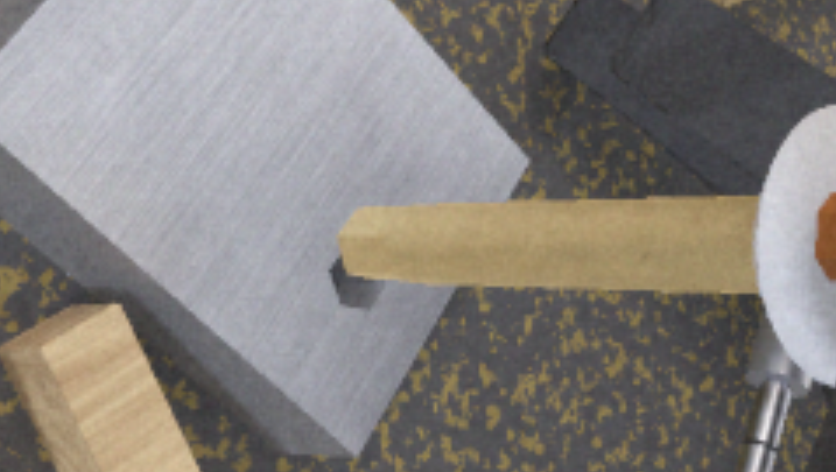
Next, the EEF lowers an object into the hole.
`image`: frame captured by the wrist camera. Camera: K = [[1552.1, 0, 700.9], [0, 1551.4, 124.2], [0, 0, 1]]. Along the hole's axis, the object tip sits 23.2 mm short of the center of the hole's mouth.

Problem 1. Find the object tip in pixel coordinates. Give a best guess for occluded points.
[365, 243]
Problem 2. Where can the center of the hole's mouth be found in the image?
[358, 276]
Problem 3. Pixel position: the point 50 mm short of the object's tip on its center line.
[676, 244]
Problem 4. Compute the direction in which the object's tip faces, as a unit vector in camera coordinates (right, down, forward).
[-0.75, 0.05, 0.66]
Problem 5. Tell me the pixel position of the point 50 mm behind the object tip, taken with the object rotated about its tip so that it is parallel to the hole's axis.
[688, 216]
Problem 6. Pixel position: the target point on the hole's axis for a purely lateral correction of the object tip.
[474, 269]
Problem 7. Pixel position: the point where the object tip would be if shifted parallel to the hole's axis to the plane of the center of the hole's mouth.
[250, 253]
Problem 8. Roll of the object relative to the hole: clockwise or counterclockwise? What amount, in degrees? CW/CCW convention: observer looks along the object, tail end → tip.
Clockwise, 2 deg
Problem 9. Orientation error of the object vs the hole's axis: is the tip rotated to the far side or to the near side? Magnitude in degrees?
Far side, 2 deg
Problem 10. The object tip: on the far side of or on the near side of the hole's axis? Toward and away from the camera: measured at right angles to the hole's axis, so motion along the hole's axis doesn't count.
Near side
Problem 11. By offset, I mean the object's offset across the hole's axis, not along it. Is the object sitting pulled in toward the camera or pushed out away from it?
Pulled in toward the camera, 16.9 mm.
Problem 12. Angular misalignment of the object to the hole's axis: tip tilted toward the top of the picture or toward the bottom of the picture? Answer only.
Up
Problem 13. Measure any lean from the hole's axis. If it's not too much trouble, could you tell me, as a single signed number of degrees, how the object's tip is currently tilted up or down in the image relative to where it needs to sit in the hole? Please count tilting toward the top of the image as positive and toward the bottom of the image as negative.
+3°
